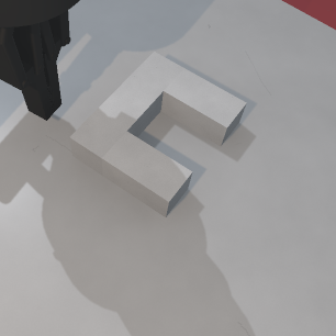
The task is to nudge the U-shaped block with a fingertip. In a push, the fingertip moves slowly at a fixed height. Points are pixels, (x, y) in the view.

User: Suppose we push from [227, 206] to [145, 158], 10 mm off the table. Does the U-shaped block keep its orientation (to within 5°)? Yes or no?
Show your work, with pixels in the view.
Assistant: In the view, it goes mostly left.
The center of mass is at [153, 125].
The push's line passes below the center of mass.
Pushing left, below the center of mass, turns it clockwise.
Answer: No
